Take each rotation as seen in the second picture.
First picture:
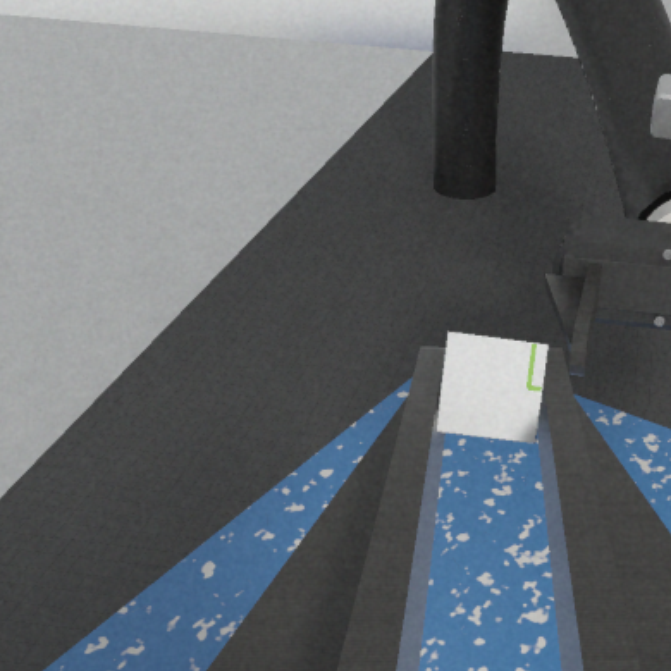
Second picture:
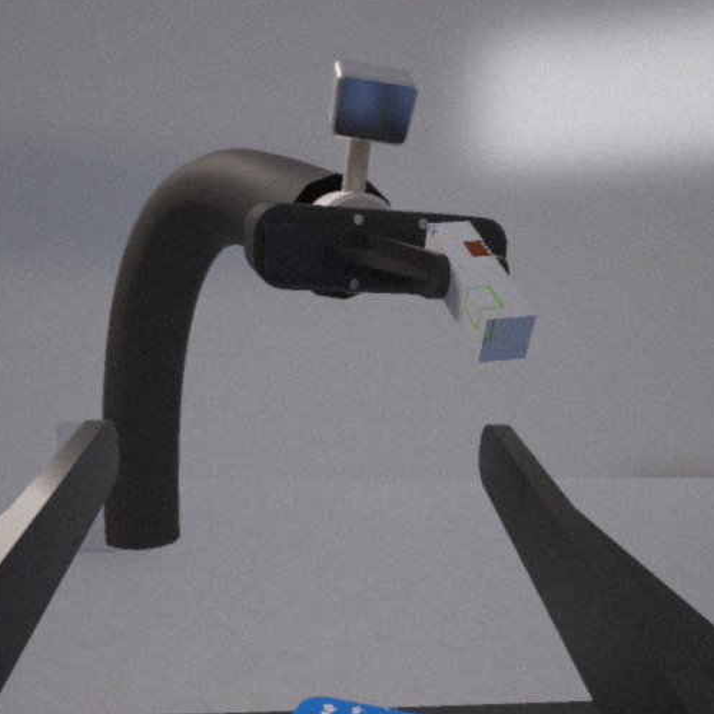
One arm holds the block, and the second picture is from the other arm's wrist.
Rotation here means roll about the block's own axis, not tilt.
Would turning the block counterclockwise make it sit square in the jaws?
No
